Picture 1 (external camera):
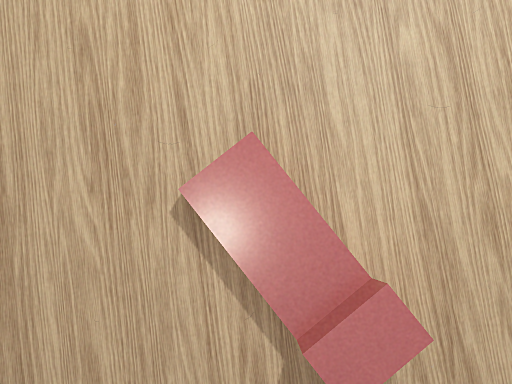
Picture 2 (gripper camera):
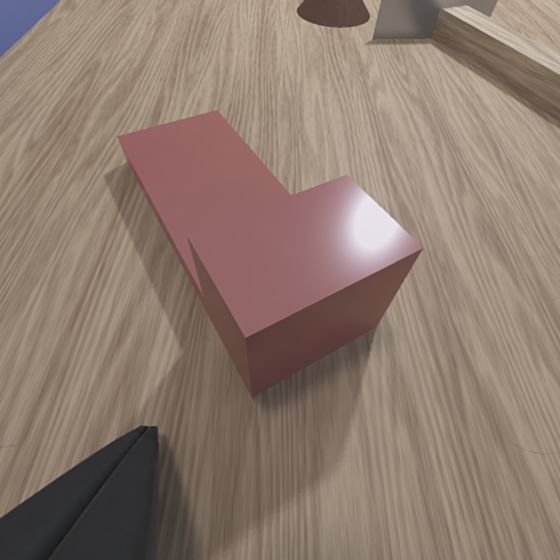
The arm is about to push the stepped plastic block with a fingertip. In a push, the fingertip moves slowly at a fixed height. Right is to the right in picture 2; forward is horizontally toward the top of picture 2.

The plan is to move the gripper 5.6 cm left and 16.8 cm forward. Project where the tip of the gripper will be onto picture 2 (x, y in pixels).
(115, 124)

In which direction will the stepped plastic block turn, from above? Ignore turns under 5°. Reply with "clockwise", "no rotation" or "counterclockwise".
no rotation
